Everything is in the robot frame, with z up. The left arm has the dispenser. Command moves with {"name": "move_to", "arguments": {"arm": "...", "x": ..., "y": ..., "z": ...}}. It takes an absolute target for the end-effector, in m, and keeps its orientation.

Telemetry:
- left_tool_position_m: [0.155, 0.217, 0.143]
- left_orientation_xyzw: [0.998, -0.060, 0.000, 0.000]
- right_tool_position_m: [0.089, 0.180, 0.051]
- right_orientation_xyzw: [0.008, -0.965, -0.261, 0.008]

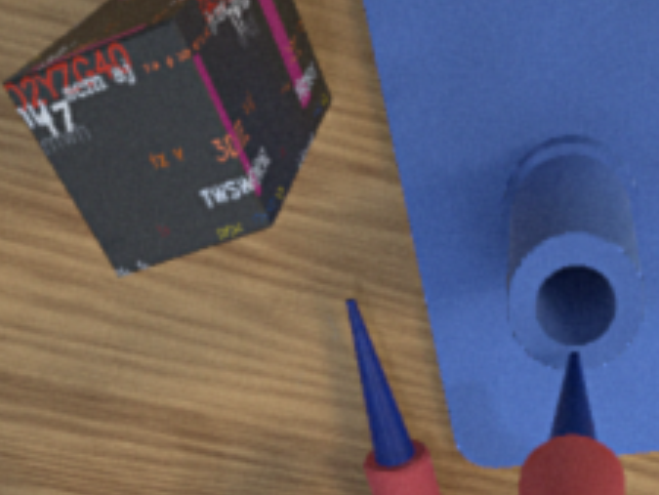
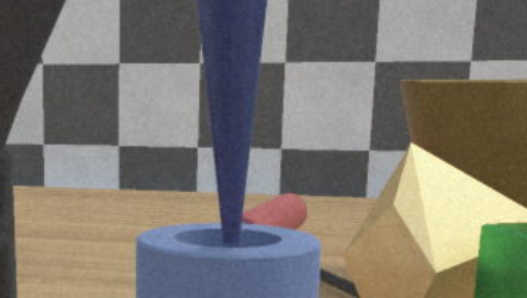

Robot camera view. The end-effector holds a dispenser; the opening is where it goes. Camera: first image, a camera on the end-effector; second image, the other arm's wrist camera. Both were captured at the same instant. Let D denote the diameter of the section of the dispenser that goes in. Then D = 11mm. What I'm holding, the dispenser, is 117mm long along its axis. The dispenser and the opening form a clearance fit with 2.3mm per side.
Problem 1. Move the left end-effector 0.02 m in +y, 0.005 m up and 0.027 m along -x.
{"name": "move_to", "arguments": {"arm": "left", "x": 0.128, "y": 0.237, "z": 0.148}}
